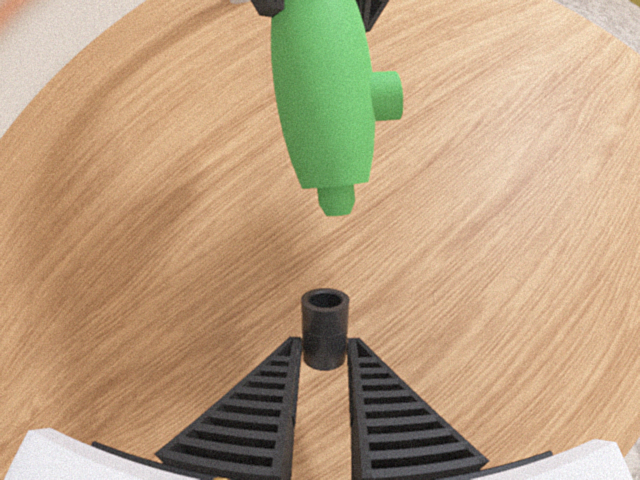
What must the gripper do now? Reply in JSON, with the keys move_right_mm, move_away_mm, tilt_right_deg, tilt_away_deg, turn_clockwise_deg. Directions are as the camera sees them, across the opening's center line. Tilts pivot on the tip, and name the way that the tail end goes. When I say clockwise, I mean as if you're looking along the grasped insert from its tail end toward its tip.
{"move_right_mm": -3.2, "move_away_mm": 4.3, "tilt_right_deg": 7, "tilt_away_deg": -6, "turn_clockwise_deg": 0}
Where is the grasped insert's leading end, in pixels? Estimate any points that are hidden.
(338, 214)
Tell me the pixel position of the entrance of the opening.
(325, 299)
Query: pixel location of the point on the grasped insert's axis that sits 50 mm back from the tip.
(317, 38)
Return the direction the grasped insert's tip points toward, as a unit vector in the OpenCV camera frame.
[0.11, 0.97, 0.21]
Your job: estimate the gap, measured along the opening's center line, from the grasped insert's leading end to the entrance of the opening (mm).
28.5 mm
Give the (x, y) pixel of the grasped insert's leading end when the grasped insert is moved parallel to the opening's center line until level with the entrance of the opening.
(335, 306)
